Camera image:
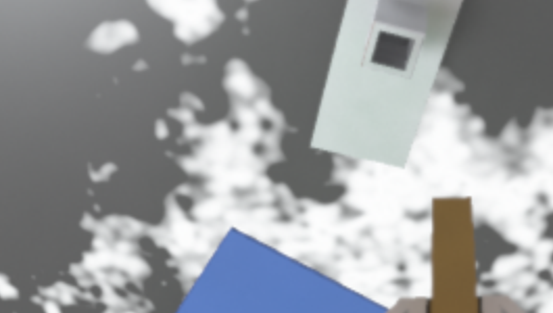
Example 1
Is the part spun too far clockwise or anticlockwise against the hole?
anticlockwise
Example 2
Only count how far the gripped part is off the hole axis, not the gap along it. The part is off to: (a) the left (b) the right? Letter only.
b
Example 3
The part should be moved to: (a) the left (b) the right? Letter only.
a
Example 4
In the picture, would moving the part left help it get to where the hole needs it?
Yes
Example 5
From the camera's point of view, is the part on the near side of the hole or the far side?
The far side.
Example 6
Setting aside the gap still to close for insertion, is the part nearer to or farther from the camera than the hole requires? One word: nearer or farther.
farther
